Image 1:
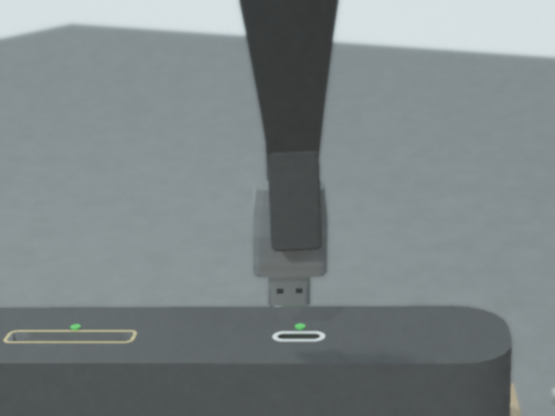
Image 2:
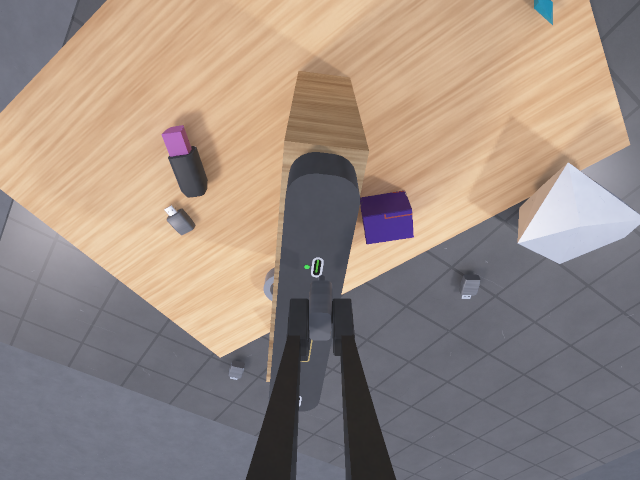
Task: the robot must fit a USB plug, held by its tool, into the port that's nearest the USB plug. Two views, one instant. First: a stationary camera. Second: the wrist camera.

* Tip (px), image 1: (289, 304)
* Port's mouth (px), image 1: (298, 336)
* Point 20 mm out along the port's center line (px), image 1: (295, 241)
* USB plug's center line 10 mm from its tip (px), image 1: (289, 256)
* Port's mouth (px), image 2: (317, 267)
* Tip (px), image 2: (321, 283)
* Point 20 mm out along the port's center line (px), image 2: (316, 301)
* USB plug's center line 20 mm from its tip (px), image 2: (320, 318)
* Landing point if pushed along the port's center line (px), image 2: (321, 270)
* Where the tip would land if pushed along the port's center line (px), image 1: (290, 340)
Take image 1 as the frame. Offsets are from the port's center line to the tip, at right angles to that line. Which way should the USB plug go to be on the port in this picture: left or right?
right
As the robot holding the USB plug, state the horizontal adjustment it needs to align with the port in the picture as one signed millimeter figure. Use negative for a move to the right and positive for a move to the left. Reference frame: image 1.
-1.6 mm
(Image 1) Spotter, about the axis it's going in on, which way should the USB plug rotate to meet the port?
Clockwise
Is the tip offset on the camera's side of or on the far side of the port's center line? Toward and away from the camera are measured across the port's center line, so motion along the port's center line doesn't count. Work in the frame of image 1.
Camera's side
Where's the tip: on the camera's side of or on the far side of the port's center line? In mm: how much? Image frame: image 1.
Camera's side, 1.9 mm
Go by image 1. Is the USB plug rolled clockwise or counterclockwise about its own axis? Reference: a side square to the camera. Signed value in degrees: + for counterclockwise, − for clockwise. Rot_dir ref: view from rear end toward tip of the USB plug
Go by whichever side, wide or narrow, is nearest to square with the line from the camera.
2.8
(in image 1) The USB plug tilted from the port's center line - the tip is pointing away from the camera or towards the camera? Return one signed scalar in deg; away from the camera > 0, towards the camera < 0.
-1.7
